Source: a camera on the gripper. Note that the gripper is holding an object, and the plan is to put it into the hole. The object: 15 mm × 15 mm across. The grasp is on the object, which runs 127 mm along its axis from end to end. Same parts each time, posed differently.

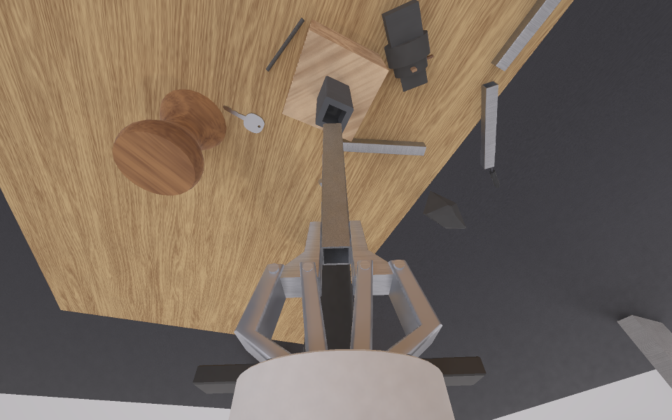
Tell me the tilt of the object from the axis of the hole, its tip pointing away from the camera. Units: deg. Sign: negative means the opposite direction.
-2

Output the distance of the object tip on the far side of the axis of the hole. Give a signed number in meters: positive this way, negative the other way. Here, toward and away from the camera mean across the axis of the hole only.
0.0034
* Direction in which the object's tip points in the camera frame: [-0.02, -0.69, 0.72]

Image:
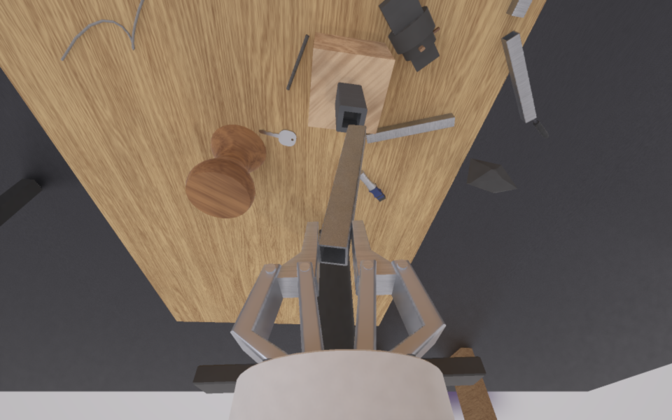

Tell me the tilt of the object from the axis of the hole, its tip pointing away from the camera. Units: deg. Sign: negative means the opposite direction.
3

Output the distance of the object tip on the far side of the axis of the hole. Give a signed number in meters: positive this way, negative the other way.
-0.0091
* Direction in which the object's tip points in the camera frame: [0.15, -0.68, 0.72]

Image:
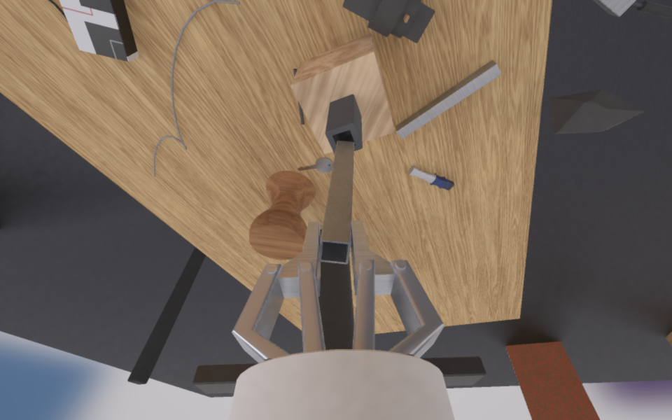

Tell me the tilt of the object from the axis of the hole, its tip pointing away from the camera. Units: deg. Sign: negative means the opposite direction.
10

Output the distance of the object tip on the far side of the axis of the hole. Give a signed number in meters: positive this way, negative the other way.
0.0024
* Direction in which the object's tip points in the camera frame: [0.07, -0.58, 0.81]

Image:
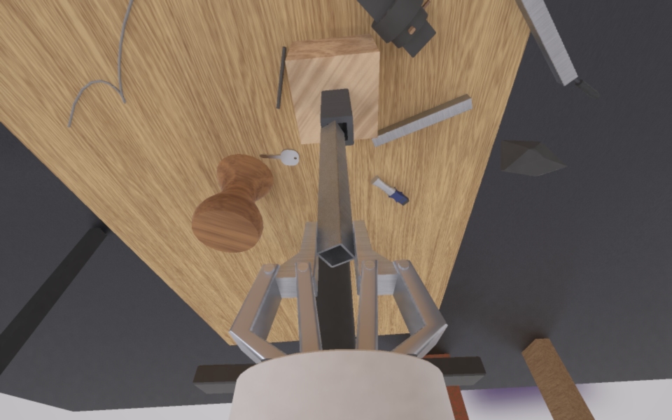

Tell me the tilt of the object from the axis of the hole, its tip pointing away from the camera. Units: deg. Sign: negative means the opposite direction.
0

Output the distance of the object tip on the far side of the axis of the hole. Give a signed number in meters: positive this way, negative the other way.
-0.0021
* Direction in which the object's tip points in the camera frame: [-0.02, -0.69, 0.72]

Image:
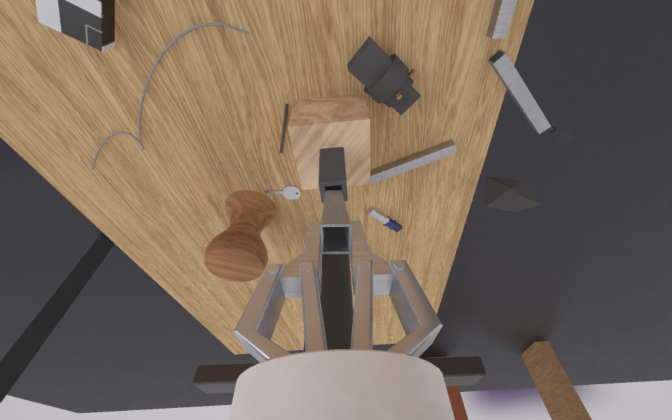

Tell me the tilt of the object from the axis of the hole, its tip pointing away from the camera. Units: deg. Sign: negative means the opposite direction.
32

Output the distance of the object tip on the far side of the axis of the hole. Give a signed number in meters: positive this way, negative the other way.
-0.0021
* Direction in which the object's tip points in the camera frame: [-0.02, -0.20, 0.98]

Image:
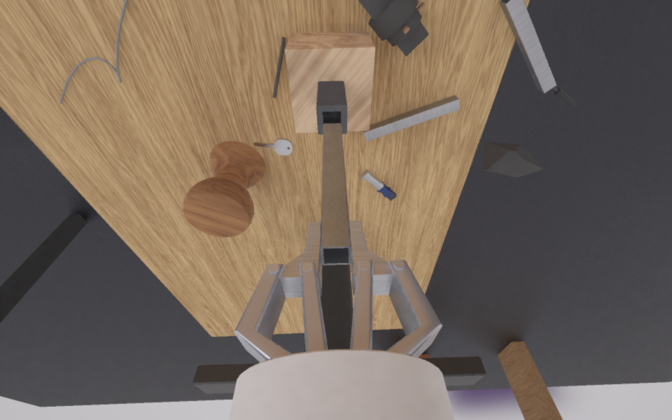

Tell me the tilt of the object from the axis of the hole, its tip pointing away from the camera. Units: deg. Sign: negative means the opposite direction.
0

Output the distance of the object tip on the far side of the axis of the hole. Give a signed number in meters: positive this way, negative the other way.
0.0000
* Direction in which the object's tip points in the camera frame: [-0.02, -0.69, 0.72]

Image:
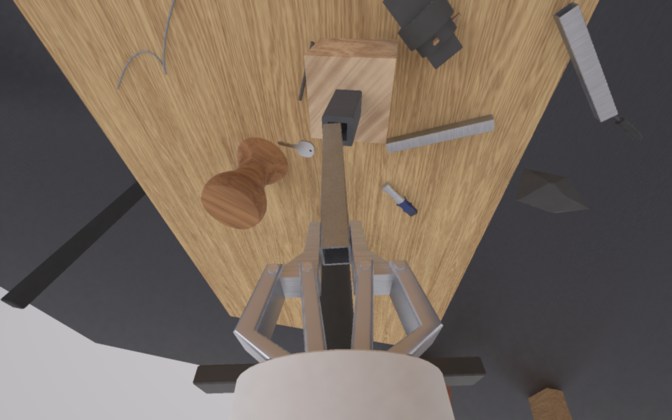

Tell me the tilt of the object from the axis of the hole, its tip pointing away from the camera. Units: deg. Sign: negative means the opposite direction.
4

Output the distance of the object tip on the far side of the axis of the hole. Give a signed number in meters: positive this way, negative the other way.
-0.0028
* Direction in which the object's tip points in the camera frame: [-0.02, -0.69, 0.72]

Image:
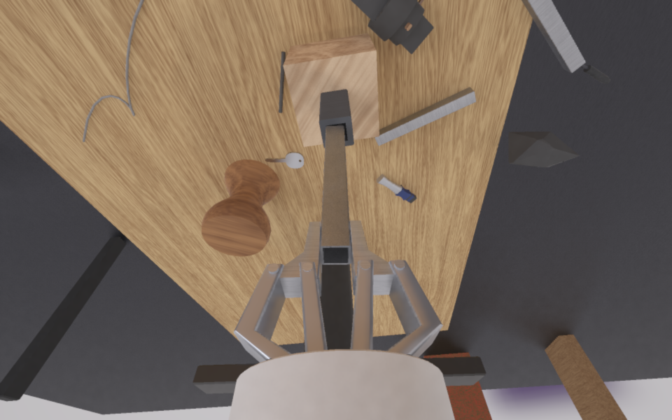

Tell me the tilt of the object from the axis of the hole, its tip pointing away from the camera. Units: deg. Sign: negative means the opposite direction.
1

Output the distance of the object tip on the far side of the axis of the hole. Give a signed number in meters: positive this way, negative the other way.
-0.0008
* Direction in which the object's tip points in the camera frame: [0.00, -0.68, 0.73]
